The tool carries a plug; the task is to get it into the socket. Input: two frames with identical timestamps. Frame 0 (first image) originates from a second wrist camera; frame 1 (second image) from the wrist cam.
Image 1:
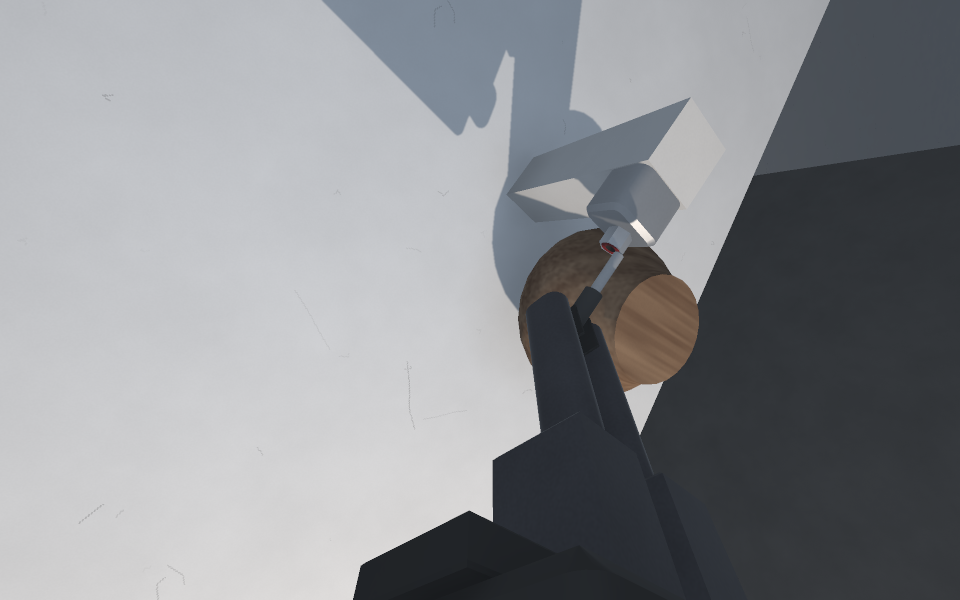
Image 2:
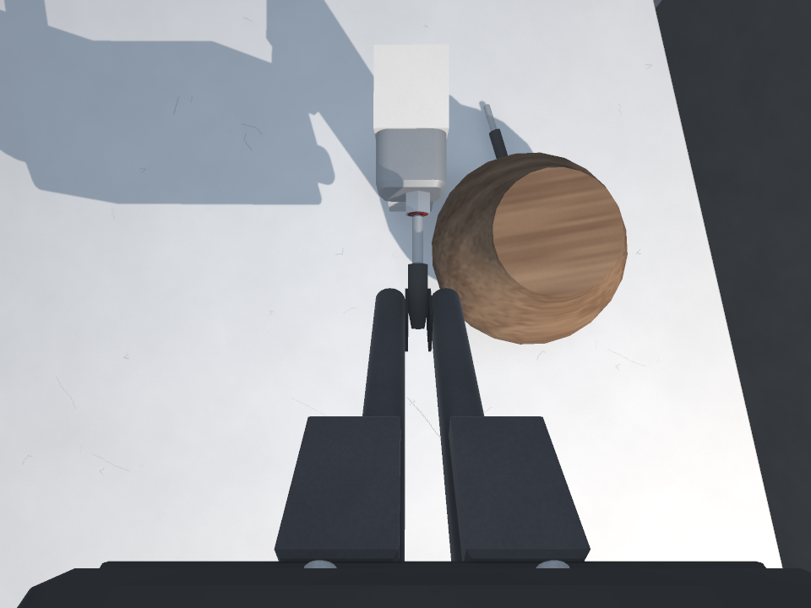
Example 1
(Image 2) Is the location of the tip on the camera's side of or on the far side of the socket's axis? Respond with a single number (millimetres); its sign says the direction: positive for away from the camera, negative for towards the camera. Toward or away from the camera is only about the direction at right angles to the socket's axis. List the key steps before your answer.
Image 2: tip at [417, 215], socket at [417, 214]
Image 1: tip at [619, 253], socket at [610, 248]
Let g be the gap along the axis, d the offset away from image 2's camera, and s the offset to the right in image 2
s ≈ 0.0 mm
In image 2 it looks 0.6 mm out along the axis: 0.97 g + 0.25 d = 0.6
In image 1 it looks 3.8 mm across the axis (right is positive): -0.55 d + 0.83 s = 3.8
Solving: g = 2.4 mm, d = -6.9 mm
So: -6.9

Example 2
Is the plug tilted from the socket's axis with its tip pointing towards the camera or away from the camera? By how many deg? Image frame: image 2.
0°

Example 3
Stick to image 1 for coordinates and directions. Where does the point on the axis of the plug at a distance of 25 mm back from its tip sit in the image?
[583, 307]

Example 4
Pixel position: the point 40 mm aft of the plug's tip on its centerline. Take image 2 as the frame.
[417, 324]

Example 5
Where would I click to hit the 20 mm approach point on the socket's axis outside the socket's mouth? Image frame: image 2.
[417, 266]

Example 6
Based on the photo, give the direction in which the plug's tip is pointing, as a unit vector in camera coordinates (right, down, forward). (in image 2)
[0.00, -1.00, 0.03]

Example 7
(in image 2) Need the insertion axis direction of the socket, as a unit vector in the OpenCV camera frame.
[0.00, -1.00, 0.03]

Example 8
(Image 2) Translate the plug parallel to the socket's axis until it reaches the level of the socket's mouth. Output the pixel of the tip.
[417, 209]

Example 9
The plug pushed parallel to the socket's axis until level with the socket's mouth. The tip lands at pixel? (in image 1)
[622, 248]

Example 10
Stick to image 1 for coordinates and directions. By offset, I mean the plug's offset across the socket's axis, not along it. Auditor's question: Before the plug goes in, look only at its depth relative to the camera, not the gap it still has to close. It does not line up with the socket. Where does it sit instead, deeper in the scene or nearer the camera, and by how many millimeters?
Nearer the camera, 5.7 mm

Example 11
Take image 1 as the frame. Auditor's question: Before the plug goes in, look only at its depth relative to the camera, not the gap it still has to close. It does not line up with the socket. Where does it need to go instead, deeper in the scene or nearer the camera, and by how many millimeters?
Deeper in the scene, 5.7 mm

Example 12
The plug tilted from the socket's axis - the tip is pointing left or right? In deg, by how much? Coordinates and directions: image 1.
0°
